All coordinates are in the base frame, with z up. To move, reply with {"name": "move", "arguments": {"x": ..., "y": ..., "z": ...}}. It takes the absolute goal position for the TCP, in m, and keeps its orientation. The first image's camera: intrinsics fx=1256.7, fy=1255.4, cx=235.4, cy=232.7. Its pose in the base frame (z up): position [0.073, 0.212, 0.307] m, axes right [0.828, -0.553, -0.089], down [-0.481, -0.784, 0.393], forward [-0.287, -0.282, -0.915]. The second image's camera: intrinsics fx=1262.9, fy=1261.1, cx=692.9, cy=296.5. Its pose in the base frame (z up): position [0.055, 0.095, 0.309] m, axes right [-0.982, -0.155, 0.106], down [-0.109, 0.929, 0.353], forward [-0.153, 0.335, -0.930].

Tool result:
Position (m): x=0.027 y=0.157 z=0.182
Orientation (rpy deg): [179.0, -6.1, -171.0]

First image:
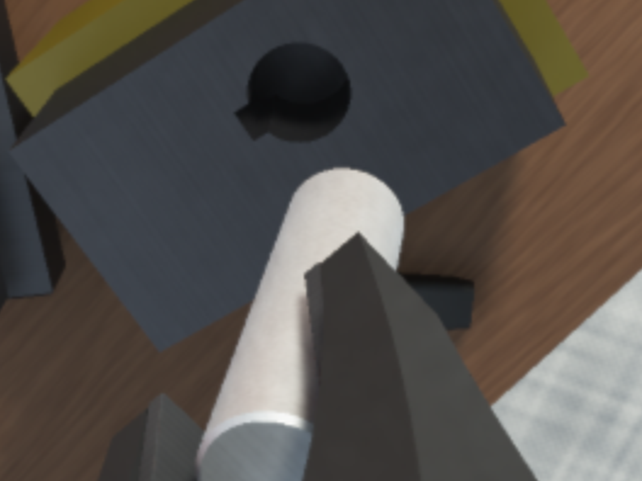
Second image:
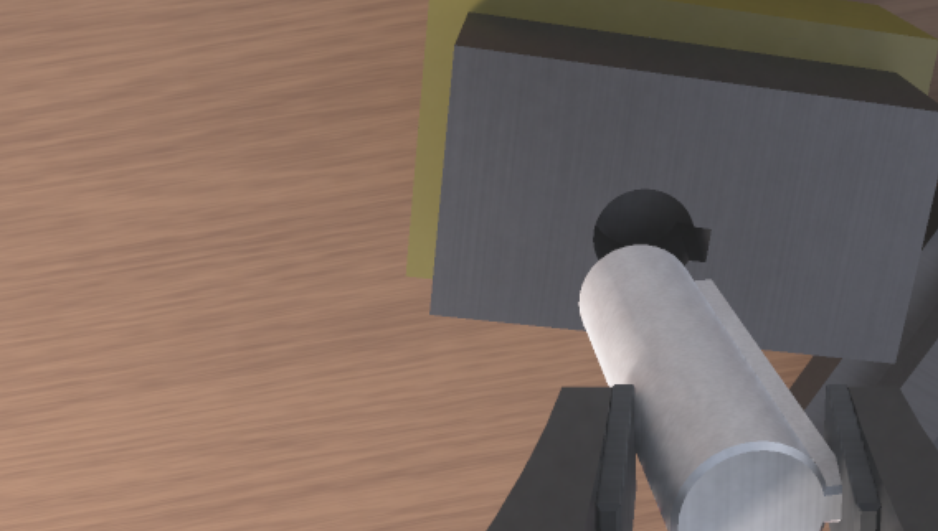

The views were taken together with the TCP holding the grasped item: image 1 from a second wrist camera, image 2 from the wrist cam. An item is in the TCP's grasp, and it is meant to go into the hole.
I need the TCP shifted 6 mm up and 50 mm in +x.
{"name": "move", "arguments": {"x": 0.077, "y": 0.157, "z": 0.188}}
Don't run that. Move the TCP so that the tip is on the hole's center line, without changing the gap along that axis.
{"name": "move", "arguments": {"x": 0.021, "y": 0.164, "z": 0.182}}
